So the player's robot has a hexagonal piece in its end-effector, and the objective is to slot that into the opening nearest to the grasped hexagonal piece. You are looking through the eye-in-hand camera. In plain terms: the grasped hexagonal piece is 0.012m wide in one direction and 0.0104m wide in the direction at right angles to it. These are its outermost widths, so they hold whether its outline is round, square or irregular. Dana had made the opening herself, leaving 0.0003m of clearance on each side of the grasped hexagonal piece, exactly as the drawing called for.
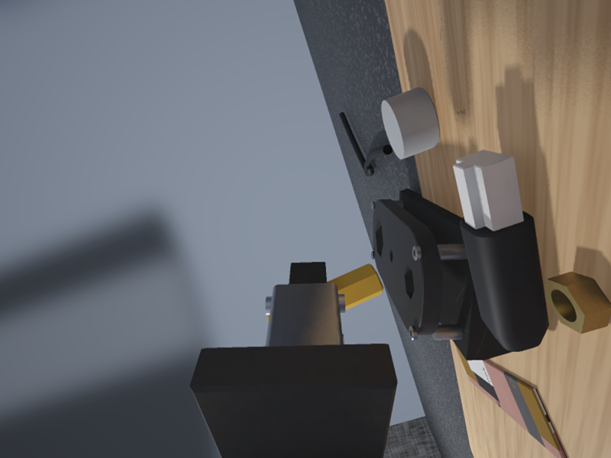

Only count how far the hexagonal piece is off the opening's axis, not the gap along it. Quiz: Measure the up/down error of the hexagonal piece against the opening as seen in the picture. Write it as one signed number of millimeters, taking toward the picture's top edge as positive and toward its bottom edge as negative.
+1.9 mm
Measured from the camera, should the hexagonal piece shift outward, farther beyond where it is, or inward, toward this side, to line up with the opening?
Outward
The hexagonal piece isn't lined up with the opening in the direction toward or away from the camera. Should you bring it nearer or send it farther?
Farther
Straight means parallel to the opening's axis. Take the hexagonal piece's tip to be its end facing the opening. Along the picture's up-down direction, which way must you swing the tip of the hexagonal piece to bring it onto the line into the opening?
Downward
